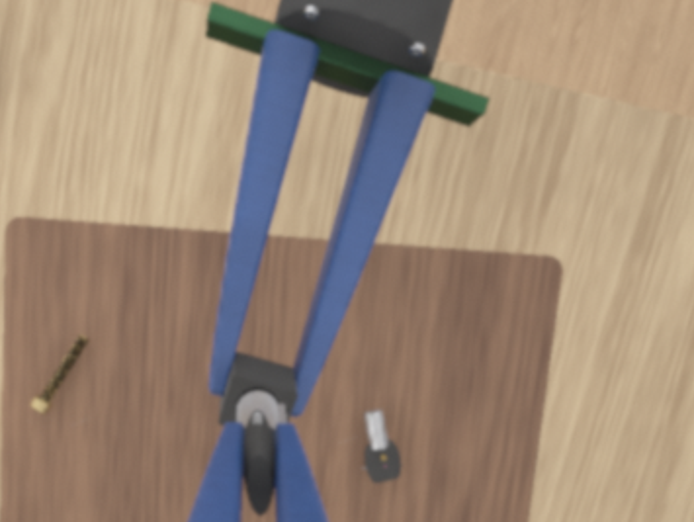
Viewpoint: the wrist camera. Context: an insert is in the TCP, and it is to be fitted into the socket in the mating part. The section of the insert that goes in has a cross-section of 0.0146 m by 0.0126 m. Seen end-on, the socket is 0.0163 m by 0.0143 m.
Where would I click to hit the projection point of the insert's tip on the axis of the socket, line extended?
(258, 422)
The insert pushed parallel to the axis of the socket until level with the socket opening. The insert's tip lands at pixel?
(257, 397)
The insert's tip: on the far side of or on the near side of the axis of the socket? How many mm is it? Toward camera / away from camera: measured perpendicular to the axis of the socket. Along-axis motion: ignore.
Near side, 4.2 mm
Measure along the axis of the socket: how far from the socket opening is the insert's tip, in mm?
10.3 mm
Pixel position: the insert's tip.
(257, 409)
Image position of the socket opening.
(257, 409)
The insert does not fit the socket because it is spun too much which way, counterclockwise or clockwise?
counterclockwise
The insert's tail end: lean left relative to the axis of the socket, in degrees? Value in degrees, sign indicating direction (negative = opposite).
0
